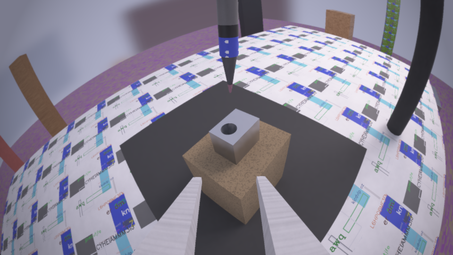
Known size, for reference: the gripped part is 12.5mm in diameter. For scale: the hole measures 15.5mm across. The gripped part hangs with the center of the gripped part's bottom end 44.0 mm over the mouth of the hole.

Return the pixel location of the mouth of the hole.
(228,128)
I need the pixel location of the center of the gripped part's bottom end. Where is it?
(230,92)
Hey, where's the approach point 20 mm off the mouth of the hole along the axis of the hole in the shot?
(225,112)
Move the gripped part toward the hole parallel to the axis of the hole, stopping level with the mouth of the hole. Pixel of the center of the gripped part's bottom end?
(236,134)
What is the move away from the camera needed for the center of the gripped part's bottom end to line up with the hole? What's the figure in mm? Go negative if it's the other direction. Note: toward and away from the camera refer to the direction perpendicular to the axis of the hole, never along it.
+9
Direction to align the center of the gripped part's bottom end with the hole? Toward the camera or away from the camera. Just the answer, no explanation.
away
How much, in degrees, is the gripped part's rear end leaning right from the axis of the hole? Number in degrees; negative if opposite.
+6
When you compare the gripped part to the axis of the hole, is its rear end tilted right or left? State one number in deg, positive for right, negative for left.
+6
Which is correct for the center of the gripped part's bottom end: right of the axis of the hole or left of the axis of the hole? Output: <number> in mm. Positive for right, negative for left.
+6
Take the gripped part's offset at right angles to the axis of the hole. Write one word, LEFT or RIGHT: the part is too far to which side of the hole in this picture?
RIGHT
